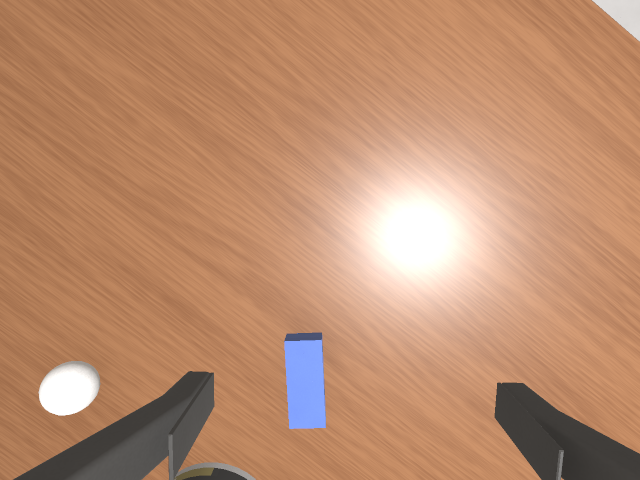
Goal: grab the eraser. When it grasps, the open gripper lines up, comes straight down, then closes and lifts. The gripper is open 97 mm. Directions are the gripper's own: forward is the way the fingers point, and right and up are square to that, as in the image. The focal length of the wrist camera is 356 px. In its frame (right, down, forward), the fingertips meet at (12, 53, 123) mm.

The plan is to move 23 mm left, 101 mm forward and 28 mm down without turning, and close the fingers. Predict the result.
It's held firmly, and lifts cleanly.

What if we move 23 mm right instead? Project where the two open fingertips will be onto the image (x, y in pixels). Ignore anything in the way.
(279, 391) and (563, 402)

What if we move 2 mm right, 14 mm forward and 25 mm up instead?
(230, 307) and (489, 315)
